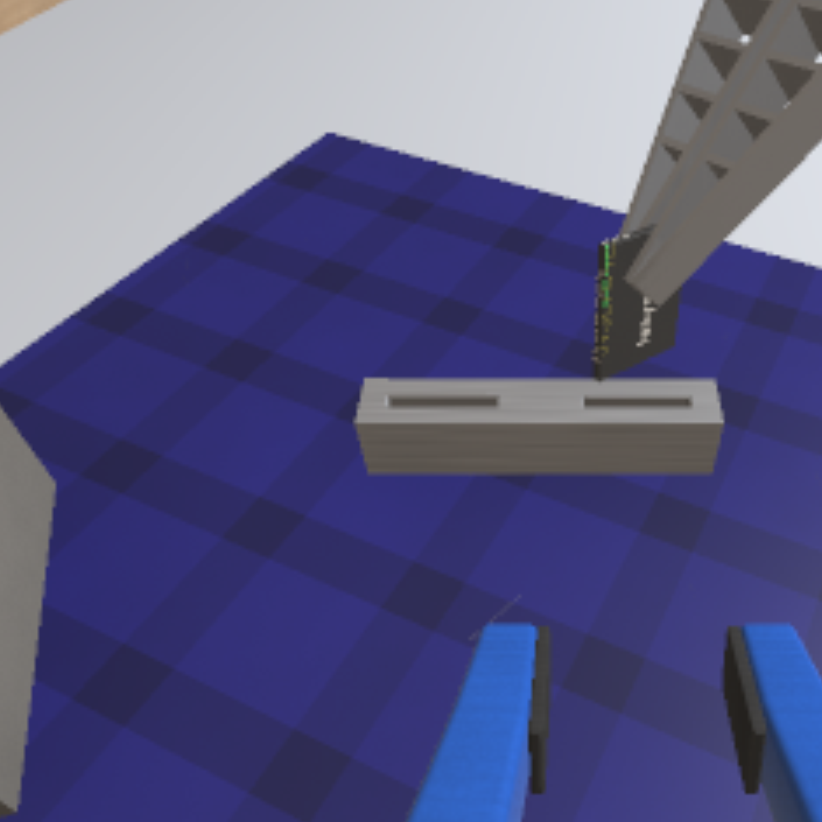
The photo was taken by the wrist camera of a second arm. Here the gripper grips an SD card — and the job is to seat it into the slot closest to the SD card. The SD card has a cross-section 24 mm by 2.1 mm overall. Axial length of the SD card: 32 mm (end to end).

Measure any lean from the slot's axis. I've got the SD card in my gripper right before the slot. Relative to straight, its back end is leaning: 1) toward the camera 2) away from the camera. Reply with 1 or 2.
2
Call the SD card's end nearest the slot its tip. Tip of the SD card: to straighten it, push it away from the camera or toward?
Away
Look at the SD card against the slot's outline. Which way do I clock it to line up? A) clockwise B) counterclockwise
A
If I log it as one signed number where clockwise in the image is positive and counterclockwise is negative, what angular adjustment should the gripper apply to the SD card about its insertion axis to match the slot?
39.3°
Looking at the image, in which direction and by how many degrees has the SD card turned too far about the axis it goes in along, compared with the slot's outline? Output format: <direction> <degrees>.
counterclockwise 39.3
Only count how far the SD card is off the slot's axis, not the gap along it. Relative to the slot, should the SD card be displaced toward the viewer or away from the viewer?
Toward the viewer
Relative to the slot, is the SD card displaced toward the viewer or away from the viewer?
Away from the viewer
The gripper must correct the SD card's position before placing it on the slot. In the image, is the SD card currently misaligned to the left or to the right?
To the left
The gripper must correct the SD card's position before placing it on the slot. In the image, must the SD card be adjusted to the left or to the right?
To the right
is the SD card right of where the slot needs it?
no
